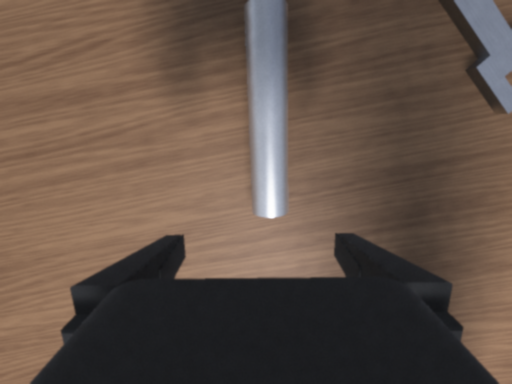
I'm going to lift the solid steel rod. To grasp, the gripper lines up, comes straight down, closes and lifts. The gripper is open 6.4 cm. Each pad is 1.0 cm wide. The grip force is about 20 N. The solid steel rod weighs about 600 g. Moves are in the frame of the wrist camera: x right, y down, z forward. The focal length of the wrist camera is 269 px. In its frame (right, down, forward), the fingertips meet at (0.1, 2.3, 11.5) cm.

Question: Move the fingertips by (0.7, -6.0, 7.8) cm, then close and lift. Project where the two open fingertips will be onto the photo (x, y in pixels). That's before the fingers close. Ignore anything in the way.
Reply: (223, 141) and (312, 139)

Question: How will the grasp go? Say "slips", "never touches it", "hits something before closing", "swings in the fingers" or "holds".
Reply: holds

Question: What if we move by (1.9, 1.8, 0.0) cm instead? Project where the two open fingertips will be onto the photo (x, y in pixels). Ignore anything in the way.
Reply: (229, 287) and (379, 286)

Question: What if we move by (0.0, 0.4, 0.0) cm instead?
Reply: (185, 254) and (334, 252)

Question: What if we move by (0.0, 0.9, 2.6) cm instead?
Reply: (198, 253) and (319, 252)

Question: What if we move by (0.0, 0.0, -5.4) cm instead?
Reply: (123, 292) and (402, 289)
